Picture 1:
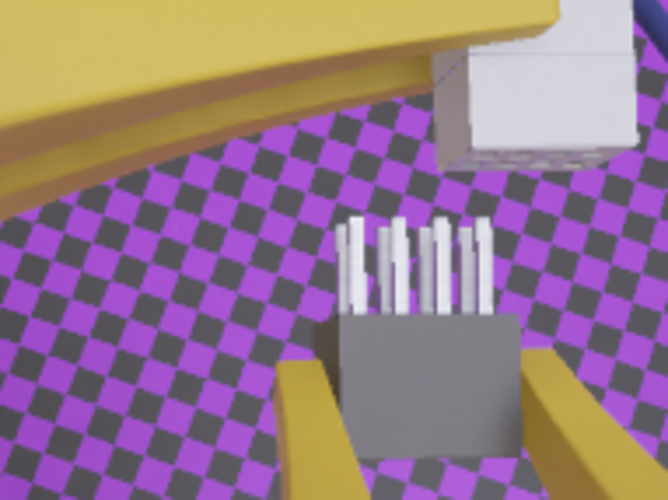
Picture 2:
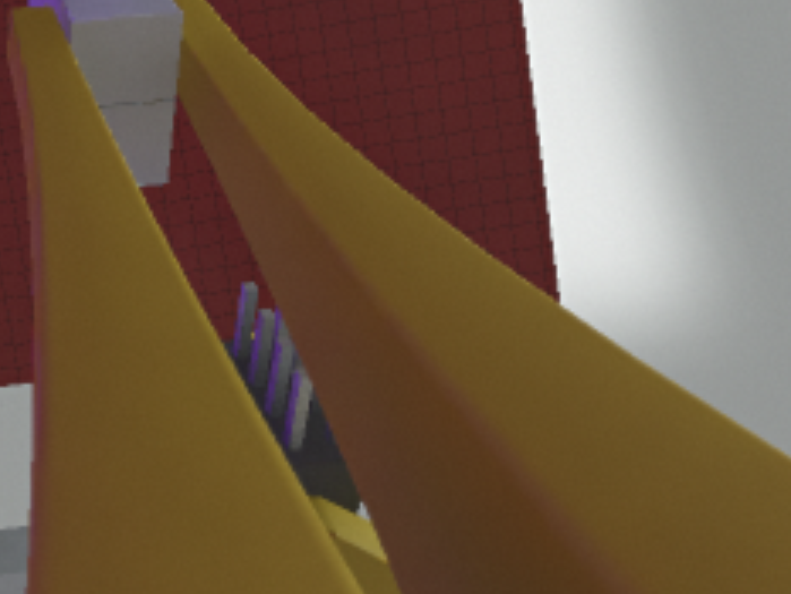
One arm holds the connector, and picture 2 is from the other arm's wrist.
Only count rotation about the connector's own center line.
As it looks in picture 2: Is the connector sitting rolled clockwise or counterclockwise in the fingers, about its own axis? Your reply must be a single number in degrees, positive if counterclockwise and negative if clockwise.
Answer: 5
